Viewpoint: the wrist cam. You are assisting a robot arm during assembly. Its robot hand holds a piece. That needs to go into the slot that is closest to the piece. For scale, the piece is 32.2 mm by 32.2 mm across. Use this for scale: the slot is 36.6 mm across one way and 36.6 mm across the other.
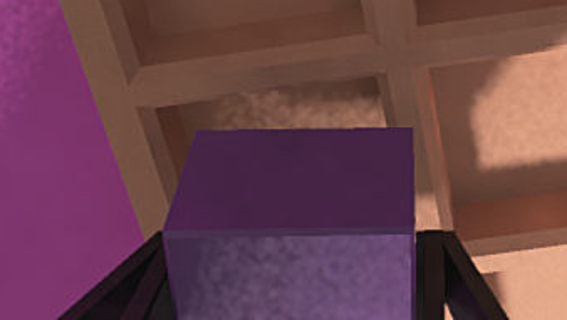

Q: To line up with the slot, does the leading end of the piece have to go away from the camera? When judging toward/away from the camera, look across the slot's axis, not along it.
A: yes

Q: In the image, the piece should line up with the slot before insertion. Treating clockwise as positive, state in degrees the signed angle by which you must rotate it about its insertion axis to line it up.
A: -9°

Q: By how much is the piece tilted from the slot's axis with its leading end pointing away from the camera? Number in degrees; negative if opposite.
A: 0

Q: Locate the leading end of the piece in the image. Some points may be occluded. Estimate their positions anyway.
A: (310, 210)

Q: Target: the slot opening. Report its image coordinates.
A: (287, 189)

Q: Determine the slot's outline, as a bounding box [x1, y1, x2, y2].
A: [151, 82, 411, 285]

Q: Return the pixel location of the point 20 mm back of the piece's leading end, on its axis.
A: (297, 312)

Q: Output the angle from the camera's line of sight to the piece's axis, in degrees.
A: 42 degrees

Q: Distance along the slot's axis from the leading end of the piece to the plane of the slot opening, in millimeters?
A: 10 mm

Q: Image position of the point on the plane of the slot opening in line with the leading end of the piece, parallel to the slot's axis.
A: (315, 170)

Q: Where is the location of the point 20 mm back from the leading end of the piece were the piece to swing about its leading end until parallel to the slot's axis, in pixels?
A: (297, 312)
